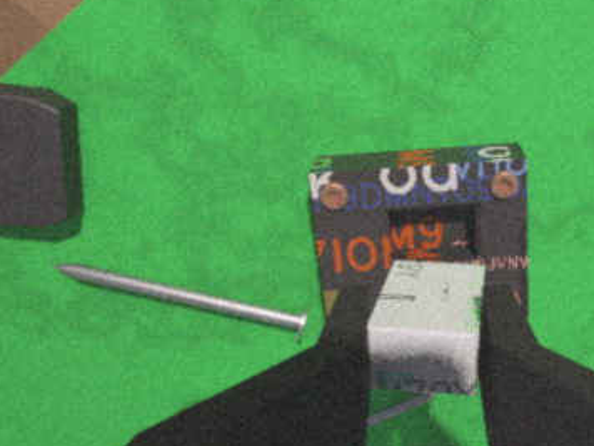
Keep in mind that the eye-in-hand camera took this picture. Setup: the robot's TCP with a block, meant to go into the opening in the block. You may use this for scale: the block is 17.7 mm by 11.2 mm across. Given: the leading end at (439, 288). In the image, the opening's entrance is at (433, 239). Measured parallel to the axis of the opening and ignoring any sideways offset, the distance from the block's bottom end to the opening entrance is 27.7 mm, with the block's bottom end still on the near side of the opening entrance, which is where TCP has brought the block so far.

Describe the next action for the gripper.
Swing the block's rear end 7° to the right and 5° away from the viewer, pivoting on its leading end. Twist it 4° anticlockwise, as seen from its rear end. Move the block 1.6 mm away from the viewer. Then slide it straight in.
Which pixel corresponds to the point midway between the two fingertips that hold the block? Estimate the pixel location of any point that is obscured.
(425, 334)
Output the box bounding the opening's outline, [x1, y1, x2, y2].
[387, 208, 477, 268]
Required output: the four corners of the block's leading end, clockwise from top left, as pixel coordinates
(398, 262), (481, 267), (479, 313), (398, 308)
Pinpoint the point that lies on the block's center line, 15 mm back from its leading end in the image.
(431, 321)
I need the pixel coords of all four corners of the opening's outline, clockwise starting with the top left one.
(387, 214), (475, 208), (477, 263), (392, 268)
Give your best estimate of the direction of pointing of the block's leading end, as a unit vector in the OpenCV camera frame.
[0.13, -0.29, 0.95]
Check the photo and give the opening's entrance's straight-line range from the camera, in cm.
16.4 cm
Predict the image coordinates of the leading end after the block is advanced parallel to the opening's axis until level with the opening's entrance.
(435, 232)
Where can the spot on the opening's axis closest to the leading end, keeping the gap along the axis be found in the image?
(436, 295)
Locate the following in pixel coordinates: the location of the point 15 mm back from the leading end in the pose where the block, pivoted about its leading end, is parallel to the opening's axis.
(442, 327)
